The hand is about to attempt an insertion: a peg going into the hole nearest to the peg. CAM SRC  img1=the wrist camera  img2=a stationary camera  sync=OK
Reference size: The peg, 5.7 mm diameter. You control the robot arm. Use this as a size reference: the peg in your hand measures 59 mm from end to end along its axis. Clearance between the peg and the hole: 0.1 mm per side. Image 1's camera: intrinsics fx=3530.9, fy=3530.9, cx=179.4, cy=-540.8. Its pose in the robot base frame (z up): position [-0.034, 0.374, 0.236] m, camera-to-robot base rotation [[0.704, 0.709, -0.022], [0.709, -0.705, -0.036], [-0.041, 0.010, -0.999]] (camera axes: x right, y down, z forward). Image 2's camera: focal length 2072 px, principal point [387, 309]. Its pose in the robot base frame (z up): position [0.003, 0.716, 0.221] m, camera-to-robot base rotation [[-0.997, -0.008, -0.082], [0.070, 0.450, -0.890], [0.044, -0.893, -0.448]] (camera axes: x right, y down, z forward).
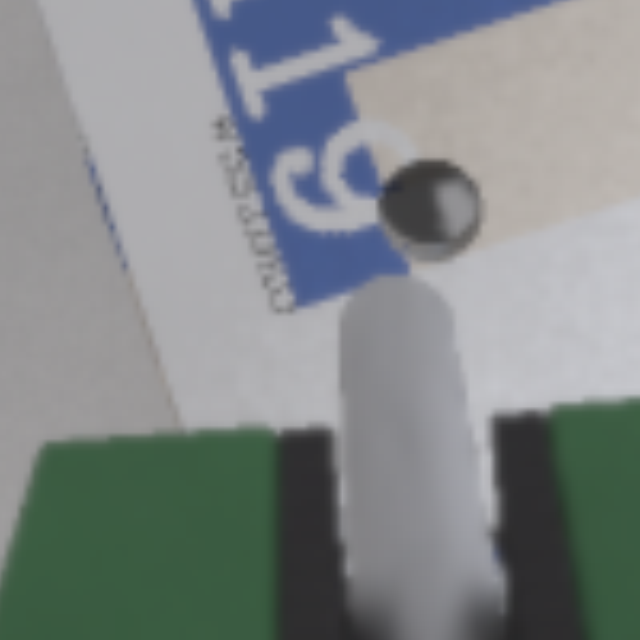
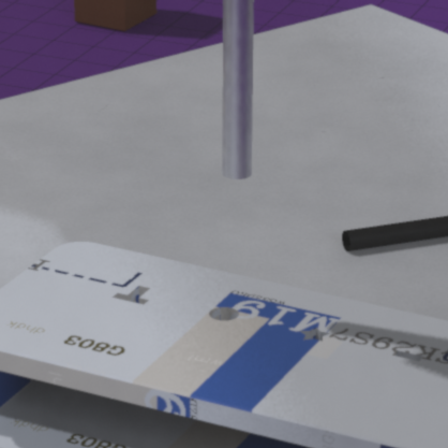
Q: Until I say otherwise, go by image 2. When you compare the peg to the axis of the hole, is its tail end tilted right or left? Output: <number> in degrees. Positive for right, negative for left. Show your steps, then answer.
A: Leading end at [237, 173]
30 mm back along its center line: [238, 25]
If it were straight, that would be at [238, 25]
The difference has a component of 0.6 px left
At about 5.37 px/mm, that's 0.6 / 5.37 = 0.1 mm
Its tail end leans asin(0.1 / 30) = 0° that way
=> 0
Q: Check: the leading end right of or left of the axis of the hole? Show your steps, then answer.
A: Leading end at [237, 173], hole at [224, 313]
Gap along the axis ≈ 29.7 mm
Pushed straight in, it lands at [235, 310]
Its miss has a component of 11.2 px right
Scale that way ≈ 5.03 px/mm
Offset = 11.2 / 5.03 = 2.2 mm
=> Right
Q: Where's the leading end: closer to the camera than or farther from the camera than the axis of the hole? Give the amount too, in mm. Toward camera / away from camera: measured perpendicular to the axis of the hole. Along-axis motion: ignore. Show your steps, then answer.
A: Image 2: leading end at [237, 173], hole at [224, 313]
Image 1: leading end at [396, 332], hole at [430, 210]
Let g be the gap along the axis, d the offset away from image 2's camera, and s the offset to the right in image 2
s ≈ 2.2 mm
In image 2 it looks 27.1 mm out along the axis: 0.89 g + 0.45 d = 27.1
In image 1 it looks -2.4 mm across the axis (right is positive): -0.8 d - 0.6 s = -2.4
Solving: g = 29.8 mm, d = 1.3 mm
=> Farther, 1.3 mm
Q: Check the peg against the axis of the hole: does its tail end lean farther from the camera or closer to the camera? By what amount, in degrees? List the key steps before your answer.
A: Leading end at [237, 173]
30 mm back along its center line: [238, 25]
If it were straight, that would be at [238, 25]
The difference has a component of 0.3 px closer to the camera
At about 1.76 px/mm, that's 0.3 / 1.76 = 0.2 mm
Its tail end leans asin(0.2 / 30) = 0° that way
=> 0 deg
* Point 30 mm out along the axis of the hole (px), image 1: [448, 347]
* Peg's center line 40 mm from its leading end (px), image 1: [425, 605]
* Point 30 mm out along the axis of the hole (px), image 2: [225, 174]
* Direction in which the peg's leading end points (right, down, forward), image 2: [-0.04, 0.89, 0.45]
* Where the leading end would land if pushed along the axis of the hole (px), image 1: [386, 198]
